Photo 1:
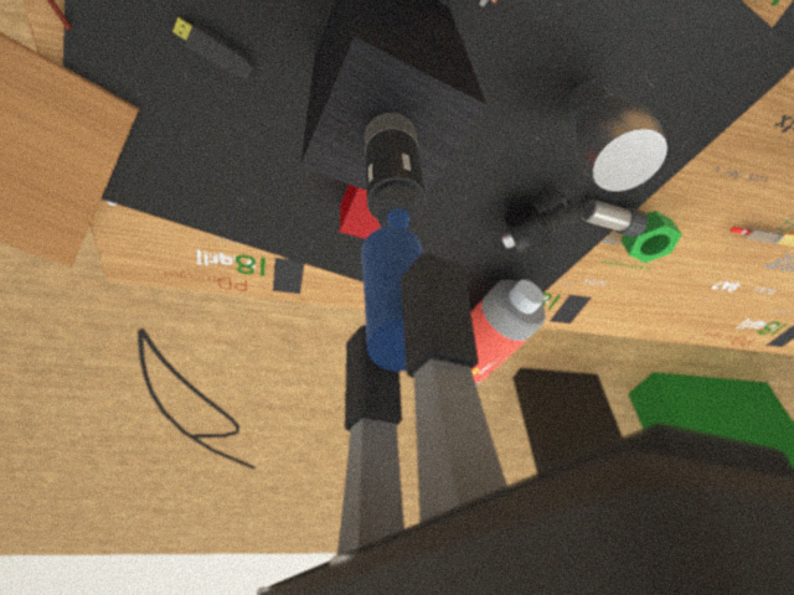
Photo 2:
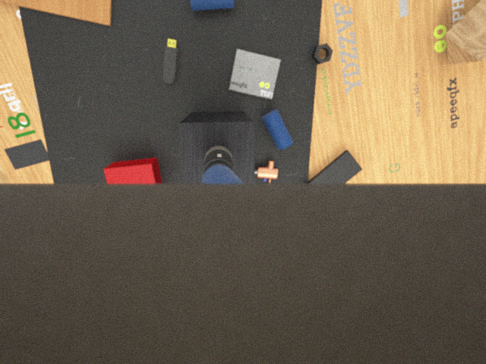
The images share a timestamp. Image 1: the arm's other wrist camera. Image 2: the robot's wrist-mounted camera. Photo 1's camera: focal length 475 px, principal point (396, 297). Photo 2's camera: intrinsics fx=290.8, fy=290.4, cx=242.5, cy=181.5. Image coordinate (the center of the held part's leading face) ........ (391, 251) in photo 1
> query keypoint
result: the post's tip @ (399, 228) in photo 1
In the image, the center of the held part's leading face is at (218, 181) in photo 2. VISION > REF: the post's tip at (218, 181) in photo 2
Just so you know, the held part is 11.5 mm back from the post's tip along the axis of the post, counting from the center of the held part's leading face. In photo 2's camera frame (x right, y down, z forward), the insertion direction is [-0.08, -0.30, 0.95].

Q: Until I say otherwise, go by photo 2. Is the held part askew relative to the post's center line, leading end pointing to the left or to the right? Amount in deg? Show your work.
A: Leading end at (218, 181)
10 mm back along its center line: (222, 186)
If it were straight, that would be at (218, 188)
The difference has a component of 3.4 px to the right
At about 2.17 px/mm, that's 3.4 / 2.17 = 1.6 mm
Its tail end leans asin(1.6 / 10) = 9° that way, so its leading end points to the left
=> left, 9°
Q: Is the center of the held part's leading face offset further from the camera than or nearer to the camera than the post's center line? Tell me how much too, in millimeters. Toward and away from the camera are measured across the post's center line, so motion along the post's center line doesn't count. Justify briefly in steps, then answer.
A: Photo 2: leading end at (218, 181), post at (218, 181)
Photo 1: leading end at (391, 251), post at (399, 228)
Let g be the gap along the axis, d the offset away from photo 2's camera, and s the offset to the right in photo 2
s ≈ 0.1 mm
In photo 2 it looks 0.2 mm out along the axis: 0.3 g + 0.95 d = 0.2
In photo 1 it looks 6.0 mm out along the axis: 0.65 g + 0.43 d - 0.63 s = 6.0
Solving: g = 11.6 mm, d = -3.5 mm
=> nearer, 3.5 mm
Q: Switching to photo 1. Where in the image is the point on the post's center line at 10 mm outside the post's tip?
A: (401, 251)
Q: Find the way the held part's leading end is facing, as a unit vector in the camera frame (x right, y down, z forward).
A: [-0.09, -0.63, 0.77]
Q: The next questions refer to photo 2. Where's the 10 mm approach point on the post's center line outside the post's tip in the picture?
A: (218, 187)
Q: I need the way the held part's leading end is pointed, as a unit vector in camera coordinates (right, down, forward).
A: [-0.24, -0.25, 0.94]
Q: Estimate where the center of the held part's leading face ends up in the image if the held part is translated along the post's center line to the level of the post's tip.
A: (218, 175)
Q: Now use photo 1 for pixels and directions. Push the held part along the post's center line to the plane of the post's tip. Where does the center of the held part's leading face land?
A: (389, 224)
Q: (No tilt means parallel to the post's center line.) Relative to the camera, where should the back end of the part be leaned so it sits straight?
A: Away from the camera
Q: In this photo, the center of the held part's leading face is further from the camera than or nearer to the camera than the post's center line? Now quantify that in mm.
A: nearer, 2.0 mm
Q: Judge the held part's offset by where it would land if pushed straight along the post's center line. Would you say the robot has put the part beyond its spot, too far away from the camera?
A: No
